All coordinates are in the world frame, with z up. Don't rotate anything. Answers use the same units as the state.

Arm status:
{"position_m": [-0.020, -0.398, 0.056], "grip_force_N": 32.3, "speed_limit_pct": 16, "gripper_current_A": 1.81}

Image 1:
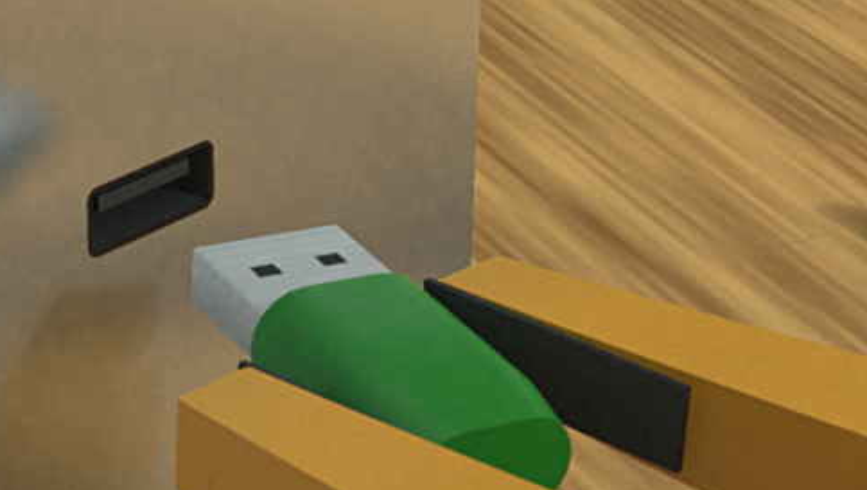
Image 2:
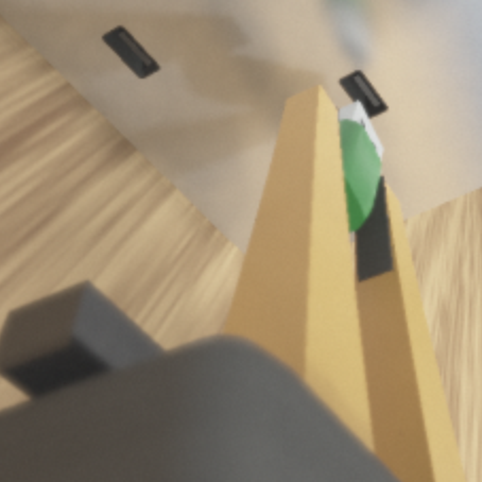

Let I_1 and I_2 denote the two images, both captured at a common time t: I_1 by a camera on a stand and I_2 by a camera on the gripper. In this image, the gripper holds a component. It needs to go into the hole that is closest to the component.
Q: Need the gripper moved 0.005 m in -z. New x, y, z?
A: [-0.020, -0.398, 0.051]
